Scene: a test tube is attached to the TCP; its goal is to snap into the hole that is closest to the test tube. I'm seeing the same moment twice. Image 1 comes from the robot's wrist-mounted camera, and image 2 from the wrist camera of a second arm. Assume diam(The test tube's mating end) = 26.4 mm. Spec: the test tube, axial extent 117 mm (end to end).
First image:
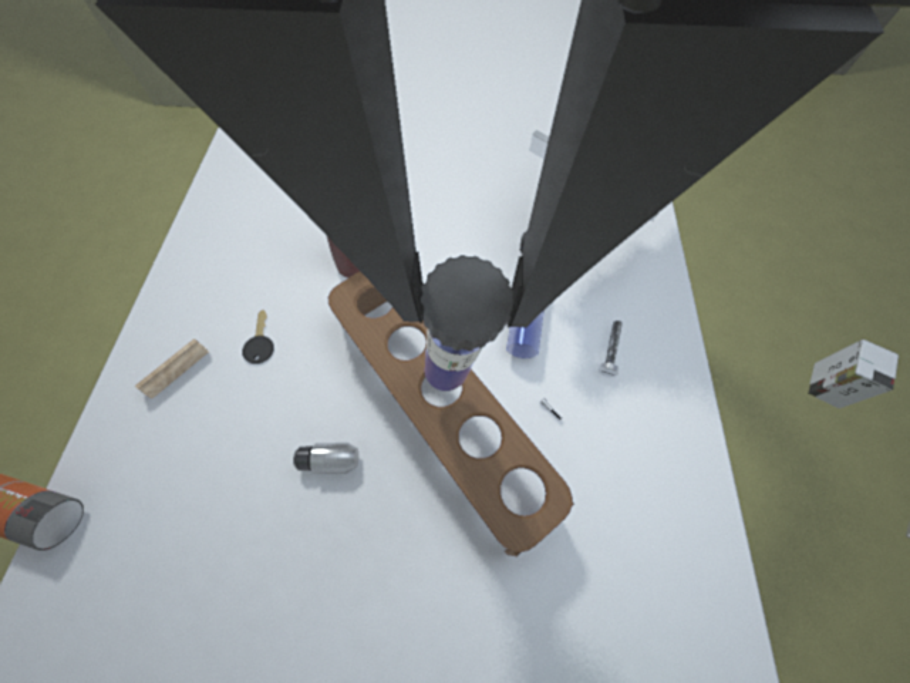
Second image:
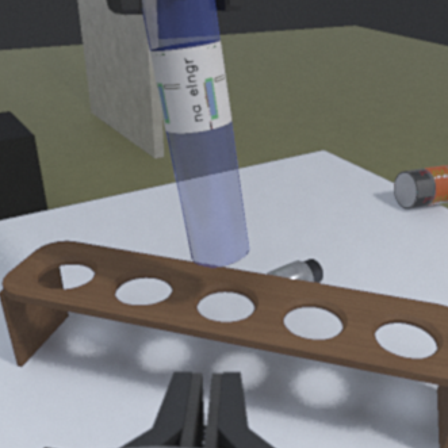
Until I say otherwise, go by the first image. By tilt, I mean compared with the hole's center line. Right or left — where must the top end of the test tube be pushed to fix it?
It must be pushed to the left.

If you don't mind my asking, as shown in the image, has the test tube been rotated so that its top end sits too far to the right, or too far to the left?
Its top end sits 4° too far to the right.

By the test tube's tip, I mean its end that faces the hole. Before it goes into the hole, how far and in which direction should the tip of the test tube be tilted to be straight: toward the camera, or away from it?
10° toward the camera

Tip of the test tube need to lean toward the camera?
Yes

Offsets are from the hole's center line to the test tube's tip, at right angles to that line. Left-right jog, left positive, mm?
3 mm
